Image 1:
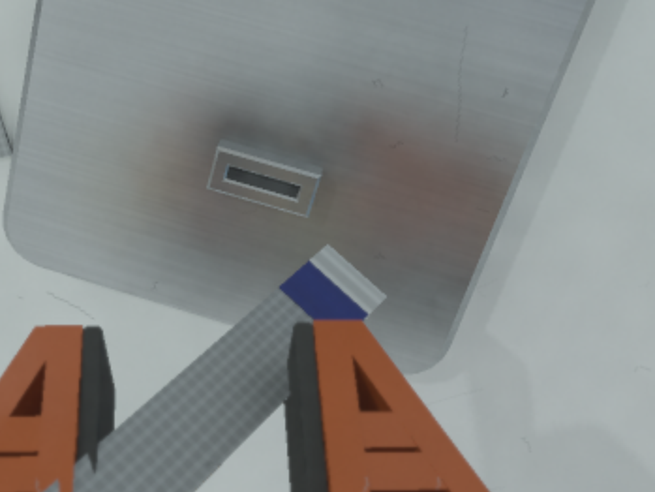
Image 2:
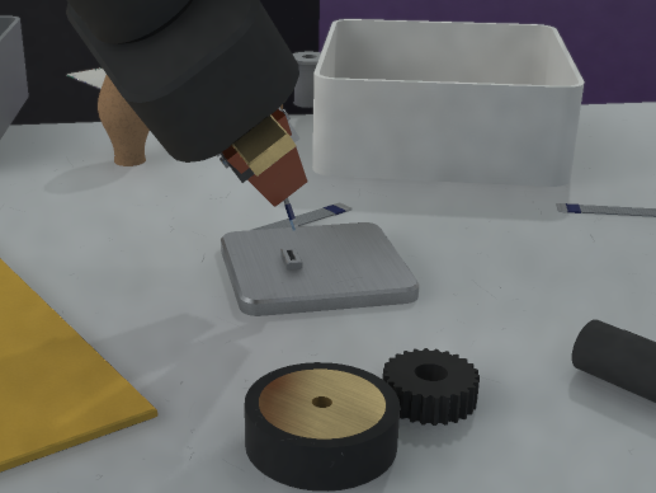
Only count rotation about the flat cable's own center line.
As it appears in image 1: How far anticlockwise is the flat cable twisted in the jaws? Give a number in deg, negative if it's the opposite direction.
-26.5

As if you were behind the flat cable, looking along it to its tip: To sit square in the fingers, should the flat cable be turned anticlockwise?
yes
